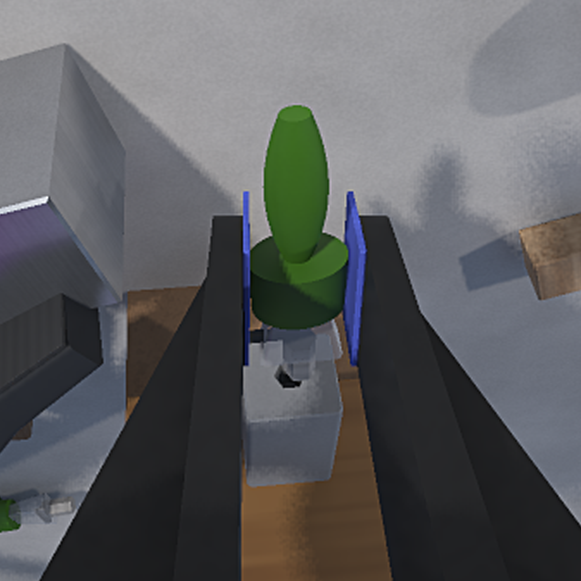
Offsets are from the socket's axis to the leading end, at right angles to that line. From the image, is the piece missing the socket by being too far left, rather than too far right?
No

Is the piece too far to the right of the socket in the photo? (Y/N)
Y

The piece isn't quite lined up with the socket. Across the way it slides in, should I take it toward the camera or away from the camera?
away

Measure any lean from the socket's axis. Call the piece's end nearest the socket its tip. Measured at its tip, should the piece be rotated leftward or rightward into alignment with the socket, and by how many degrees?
Leftward, 3°

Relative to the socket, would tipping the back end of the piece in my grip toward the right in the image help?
Yes

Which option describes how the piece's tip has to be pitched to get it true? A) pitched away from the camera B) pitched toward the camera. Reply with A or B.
B

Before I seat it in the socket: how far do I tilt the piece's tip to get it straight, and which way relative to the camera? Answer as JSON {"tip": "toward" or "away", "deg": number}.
{"tip": "toward", "deg": 2}
